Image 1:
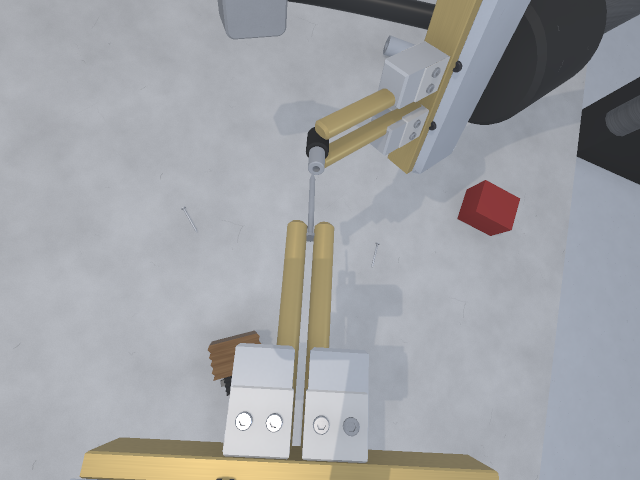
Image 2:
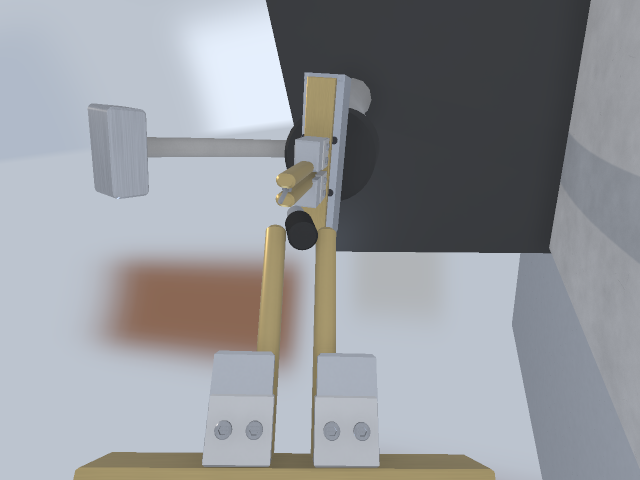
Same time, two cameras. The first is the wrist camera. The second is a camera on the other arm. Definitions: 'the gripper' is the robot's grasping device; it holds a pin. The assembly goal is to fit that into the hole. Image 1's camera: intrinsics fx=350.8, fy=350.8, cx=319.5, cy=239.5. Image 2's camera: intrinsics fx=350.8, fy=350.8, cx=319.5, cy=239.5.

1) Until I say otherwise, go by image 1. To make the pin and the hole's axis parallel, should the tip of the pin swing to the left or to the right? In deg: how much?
Right, 1.6°

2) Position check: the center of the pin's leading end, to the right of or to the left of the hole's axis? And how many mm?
Left, 1 mm

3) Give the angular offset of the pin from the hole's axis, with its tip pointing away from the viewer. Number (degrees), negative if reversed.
-11.0

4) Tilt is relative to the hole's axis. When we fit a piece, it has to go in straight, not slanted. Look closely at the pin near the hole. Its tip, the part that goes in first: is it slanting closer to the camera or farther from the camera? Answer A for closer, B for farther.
A

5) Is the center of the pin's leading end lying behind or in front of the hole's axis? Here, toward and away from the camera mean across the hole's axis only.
In front
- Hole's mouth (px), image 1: (316, 169)
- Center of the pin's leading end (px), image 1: (312, 172)
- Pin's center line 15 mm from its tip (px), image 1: (311, 205)
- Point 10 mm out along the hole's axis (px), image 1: (315, 185)
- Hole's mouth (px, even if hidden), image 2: (295, 213)
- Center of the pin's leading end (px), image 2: (279, 203)
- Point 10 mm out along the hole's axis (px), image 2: (293, 206)
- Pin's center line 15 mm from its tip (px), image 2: (283, 195)
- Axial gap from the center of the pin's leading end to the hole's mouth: 9 mm
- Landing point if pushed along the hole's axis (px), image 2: (280, 210)
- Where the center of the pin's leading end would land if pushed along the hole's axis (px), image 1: (313, 157)

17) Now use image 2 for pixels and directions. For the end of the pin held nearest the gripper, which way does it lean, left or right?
right

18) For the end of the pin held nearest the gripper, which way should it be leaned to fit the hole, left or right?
left

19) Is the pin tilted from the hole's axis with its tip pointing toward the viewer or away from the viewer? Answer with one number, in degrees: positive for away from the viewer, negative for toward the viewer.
-4.7
